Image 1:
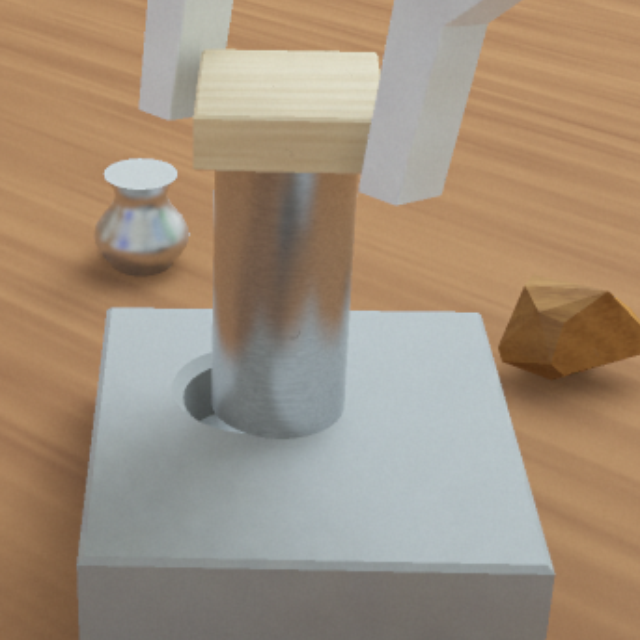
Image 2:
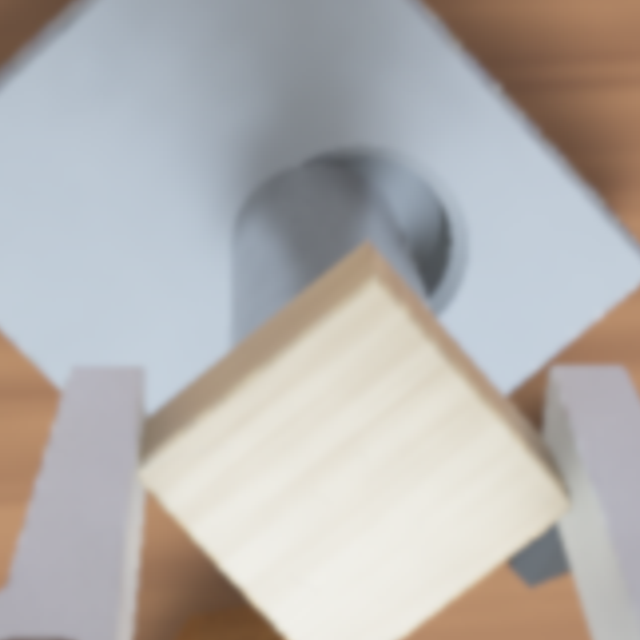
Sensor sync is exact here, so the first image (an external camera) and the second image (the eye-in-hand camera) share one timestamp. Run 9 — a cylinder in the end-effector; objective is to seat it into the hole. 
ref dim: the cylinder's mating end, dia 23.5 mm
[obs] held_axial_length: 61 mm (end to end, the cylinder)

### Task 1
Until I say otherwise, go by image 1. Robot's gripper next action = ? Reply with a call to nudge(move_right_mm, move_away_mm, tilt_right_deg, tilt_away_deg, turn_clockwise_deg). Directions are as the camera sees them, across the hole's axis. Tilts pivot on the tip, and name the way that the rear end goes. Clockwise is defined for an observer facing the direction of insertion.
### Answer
nudge(-4.4, 4.2, 0, 0, 0)
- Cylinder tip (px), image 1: (277, 401)
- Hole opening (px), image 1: (253, 388)
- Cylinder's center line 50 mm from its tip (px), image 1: (287, 142)
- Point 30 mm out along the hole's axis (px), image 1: (257, 240)
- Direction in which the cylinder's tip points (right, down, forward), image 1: [0.01, 0.88, 0.47]
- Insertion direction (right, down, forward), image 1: [0.01, 0.88, 0.47]
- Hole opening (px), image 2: (362, 249)
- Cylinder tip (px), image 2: (317, 246)
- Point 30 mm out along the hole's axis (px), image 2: (385, 346)
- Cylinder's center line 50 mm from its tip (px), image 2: (346, 431)
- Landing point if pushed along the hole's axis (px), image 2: (317, 246)
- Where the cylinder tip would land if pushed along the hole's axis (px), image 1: (277, 402)
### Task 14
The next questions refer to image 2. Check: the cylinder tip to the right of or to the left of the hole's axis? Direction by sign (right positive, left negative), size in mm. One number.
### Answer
-6
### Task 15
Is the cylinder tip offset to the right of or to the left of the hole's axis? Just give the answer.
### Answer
Left
